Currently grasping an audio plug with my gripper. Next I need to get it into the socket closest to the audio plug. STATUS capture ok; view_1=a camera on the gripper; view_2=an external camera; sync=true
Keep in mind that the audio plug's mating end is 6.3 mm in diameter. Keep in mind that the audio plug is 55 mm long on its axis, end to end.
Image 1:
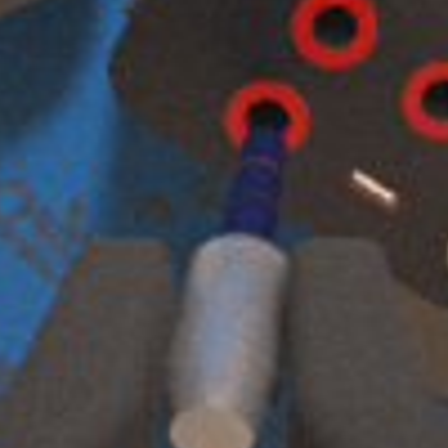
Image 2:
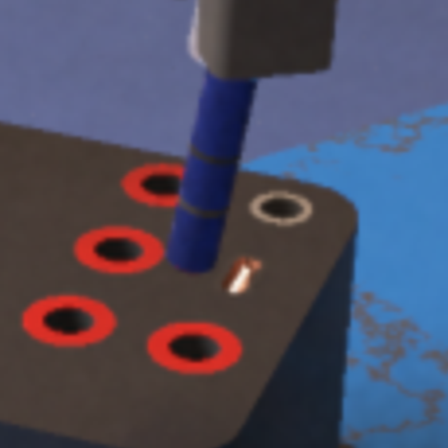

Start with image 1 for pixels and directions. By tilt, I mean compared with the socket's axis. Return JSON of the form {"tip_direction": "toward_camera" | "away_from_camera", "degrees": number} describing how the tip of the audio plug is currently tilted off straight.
{"tip_direction": "toward_camera", "degrees": 7.3}
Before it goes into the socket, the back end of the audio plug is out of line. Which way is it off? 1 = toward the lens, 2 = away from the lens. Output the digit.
2
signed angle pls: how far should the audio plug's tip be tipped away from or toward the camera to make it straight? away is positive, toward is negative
+7.3°
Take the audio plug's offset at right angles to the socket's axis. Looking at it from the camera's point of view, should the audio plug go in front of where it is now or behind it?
behind
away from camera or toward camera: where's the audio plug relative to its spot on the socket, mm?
toward camera, 1.2 mm
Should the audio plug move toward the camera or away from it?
away
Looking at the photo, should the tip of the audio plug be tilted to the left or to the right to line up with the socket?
To the left.
